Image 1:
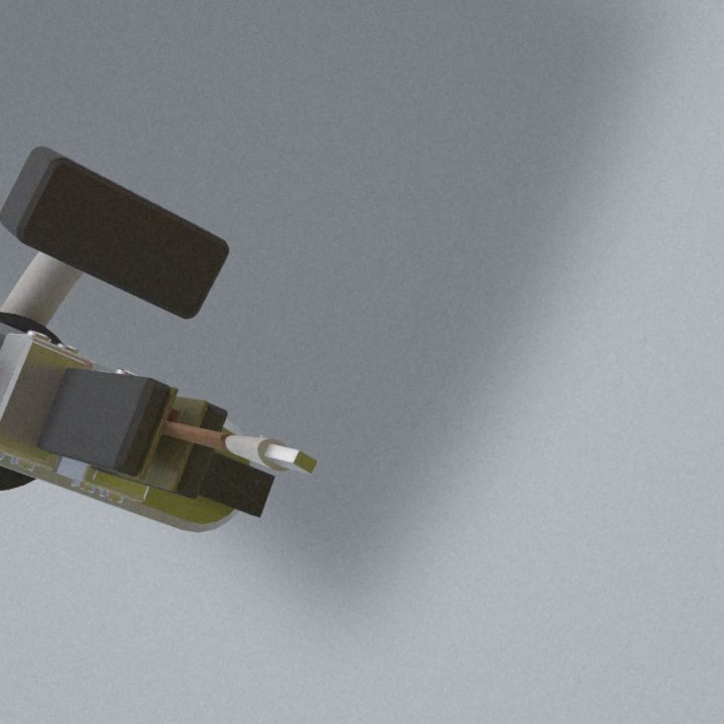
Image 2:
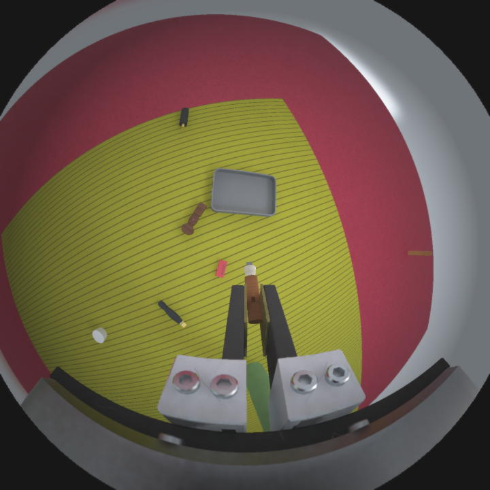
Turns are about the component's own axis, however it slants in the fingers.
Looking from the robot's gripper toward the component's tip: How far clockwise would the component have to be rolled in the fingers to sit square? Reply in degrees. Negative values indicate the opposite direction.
7

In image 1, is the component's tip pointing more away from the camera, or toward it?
toward

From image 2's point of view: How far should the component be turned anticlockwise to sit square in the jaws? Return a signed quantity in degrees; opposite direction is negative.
-7

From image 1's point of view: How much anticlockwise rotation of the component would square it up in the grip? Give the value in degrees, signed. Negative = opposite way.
7
